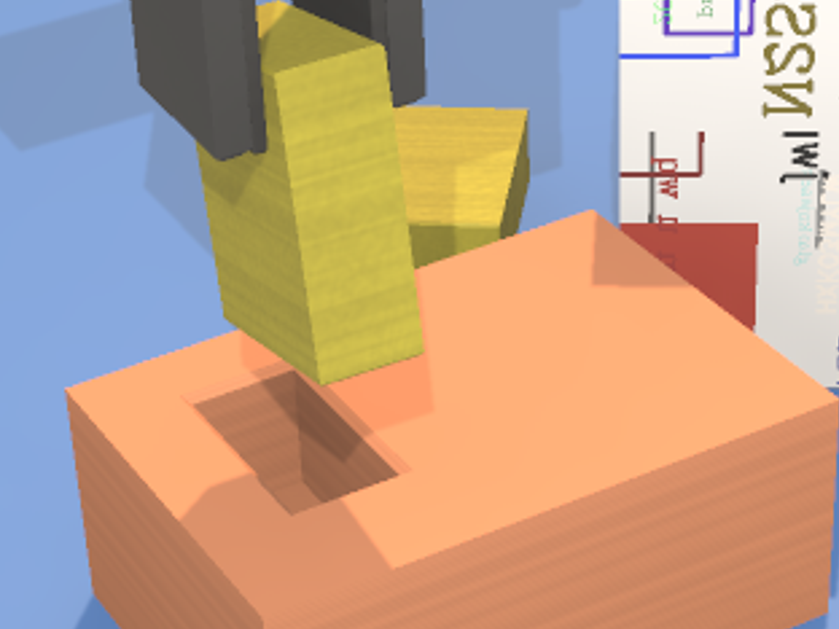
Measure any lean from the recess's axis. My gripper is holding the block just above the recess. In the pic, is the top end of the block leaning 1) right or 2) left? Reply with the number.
2
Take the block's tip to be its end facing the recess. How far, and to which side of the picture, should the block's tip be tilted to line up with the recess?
3.8° to the left
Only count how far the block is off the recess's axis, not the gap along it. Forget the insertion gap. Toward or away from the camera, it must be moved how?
Away from the camera
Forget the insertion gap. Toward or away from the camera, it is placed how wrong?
Too much toward the camera
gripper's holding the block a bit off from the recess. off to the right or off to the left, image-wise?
to the right
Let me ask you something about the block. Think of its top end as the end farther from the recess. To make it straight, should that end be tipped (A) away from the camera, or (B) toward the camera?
B
